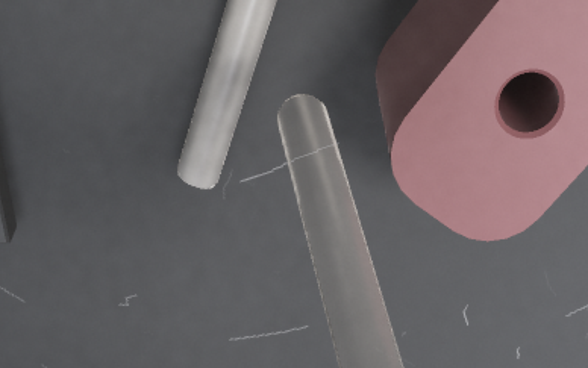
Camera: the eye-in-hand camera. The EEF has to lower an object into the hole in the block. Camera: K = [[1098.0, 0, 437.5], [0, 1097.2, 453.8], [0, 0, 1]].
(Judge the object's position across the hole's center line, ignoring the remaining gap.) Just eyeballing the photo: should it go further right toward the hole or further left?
It should go further right.
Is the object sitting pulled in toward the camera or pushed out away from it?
Pulled in toward the camera, 10.0 mm.
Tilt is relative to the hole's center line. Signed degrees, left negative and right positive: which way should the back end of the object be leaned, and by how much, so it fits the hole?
-3.9°
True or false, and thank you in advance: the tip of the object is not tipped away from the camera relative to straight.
True
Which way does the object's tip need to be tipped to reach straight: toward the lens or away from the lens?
Away from the lens, by 15.7°.
